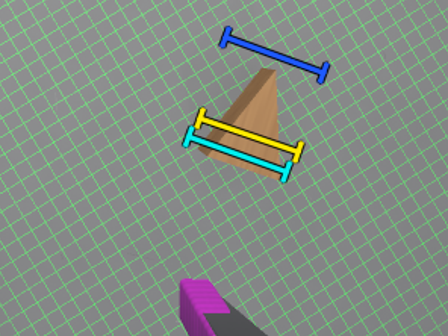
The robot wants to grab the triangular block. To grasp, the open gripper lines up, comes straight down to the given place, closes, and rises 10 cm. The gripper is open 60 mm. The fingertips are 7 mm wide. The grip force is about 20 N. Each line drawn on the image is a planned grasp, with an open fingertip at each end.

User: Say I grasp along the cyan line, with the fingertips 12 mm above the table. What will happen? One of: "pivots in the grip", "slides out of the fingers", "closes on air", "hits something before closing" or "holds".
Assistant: holds
